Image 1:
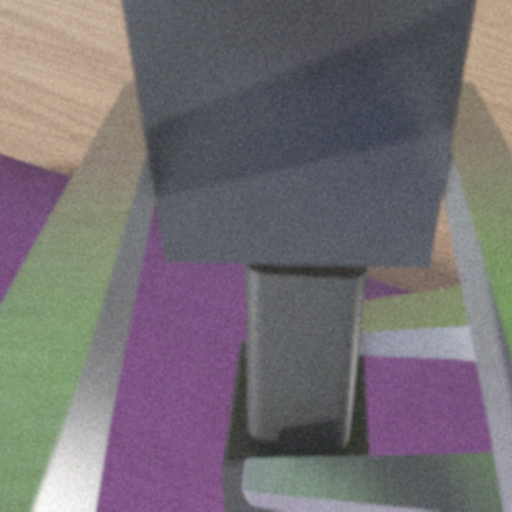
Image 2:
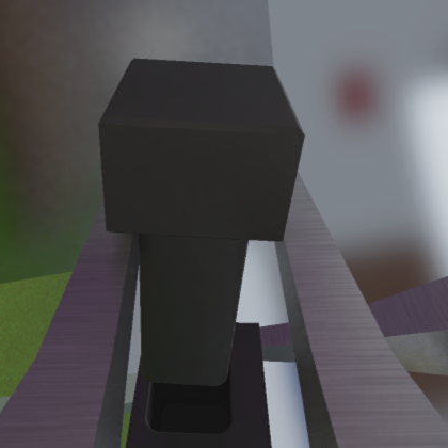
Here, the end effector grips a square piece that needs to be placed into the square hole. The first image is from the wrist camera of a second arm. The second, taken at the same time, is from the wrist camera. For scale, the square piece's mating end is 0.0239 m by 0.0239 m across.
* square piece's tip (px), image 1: (308, 232)
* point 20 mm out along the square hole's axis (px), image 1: (319, 237)
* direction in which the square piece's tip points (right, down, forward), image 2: [-0.05, 0.86, 0.51]
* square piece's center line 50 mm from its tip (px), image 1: (300, 386)
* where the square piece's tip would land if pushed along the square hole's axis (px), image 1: (309, 162)
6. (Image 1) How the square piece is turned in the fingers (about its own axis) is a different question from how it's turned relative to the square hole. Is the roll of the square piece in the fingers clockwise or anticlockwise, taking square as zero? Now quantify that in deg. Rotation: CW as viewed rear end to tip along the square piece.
clockwise, 1.3°
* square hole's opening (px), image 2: (190, 388)
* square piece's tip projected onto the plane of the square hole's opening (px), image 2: (188, 381)
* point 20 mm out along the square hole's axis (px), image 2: (187, 350)
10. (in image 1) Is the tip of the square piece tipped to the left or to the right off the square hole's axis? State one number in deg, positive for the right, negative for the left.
1.5
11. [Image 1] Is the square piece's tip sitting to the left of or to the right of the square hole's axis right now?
left
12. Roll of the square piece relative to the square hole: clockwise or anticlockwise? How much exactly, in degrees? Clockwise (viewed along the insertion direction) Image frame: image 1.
anticlockwise, 1.1°
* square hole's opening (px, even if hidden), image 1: (321, 164)
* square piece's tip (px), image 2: (185, 344)
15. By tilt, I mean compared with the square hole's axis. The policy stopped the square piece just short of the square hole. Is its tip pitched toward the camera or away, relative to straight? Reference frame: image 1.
Its tip is pitched away from the camera.
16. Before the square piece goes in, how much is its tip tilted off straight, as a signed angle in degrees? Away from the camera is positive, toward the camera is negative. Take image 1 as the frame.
+5.1°
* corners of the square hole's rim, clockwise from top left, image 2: (155, 351), (229, 352), (231, 433), (144, 430)
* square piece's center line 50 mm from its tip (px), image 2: (194, 208)
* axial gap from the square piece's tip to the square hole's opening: 19.2 mm
